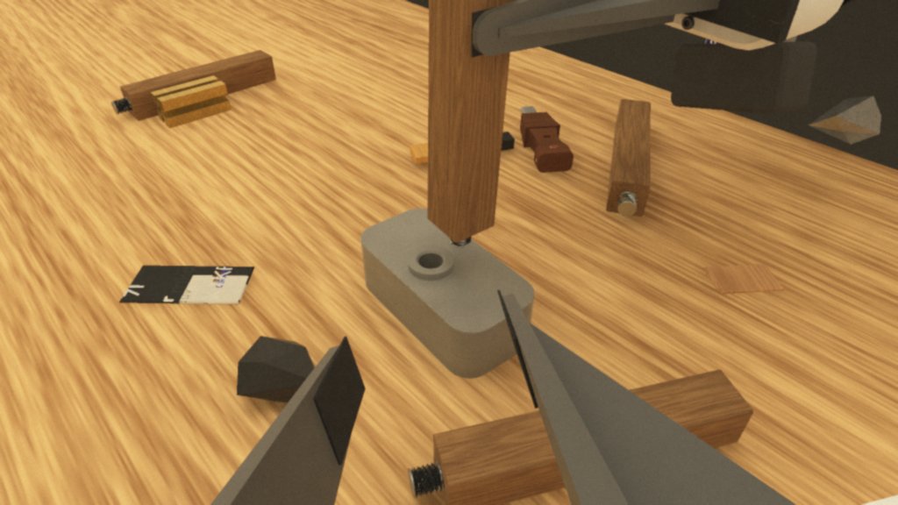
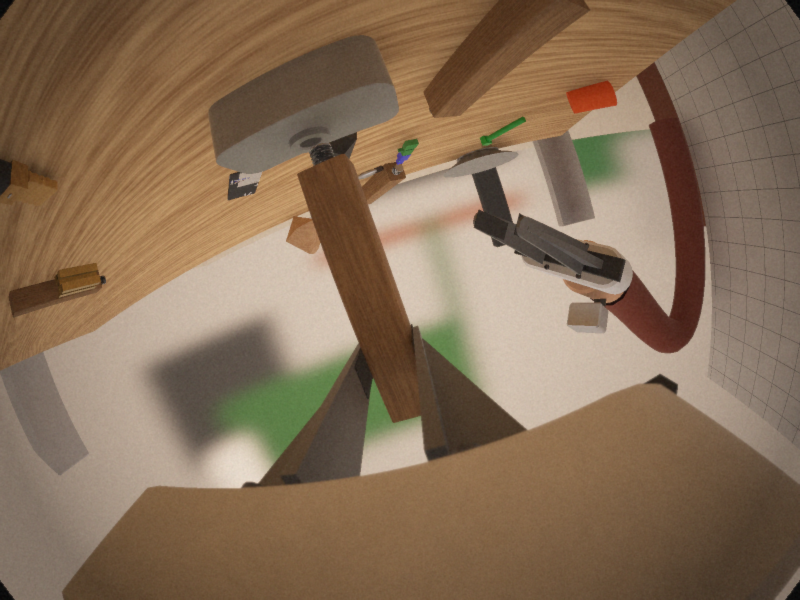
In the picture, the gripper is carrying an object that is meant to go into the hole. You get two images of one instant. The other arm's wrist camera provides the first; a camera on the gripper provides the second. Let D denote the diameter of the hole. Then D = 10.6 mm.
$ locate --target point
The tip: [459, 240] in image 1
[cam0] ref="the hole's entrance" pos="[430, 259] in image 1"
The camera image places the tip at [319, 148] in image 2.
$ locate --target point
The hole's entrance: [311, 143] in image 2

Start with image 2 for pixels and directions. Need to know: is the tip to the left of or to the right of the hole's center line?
Right
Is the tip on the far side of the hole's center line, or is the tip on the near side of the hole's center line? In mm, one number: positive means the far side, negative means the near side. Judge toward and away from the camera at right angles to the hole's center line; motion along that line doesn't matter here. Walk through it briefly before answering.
Image 2: tip at [319, 148], hole at [311, 143]
Image 1: tip at [459, 240], hole at [430, 259]
Let g be the gap along the axis, d the offset away from image 2's camera, and s the offset to the right in image 2
s ≈ 3.0 mm
In image 2 it looks 2.9 mm out along the axis: 0.92 g + 0.4 d = 2.9
In image 1 it looks 12.3 mm across the axis (right is positive): -0.93 d + 0.37 s = 12.3
Solving: g = 8.4 mm, d = -12.0 mm
Final answer: -12.0
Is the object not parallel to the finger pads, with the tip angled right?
No
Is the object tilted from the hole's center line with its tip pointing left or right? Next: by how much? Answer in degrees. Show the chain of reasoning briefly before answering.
Tip at [319, 148]
50 mm back along its center line: [358, 258]
If it were straight, that would be at [354, 259]
The difference has a component of 4.3 px right
At about 2.48 px/mm, that's 4.3 / 2.48 = 1.7 mm
Its tail end leans asin(1.7 / 50) = 2° that way, so its tip points left
Final answer: 2° left
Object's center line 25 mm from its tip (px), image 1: [462, 191]
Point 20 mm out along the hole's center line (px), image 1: [430, 221]
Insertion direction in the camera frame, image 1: [0.00, 0.78, 0.63]
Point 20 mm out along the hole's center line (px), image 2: [322, 181]
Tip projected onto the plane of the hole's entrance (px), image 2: [314, 131]
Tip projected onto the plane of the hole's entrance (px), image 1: [459, 256]
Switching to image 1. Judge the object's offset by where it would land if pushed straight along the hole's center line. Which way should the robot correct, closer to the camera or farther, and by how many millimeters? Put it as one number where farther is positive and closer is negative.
-2.1 mm
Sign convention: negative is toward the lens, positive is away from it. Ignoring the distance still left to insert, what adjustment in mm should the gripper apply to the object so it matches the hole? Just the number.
-2.1
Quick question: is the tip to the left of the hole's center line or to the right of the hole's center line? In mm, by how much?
12.3 mm right
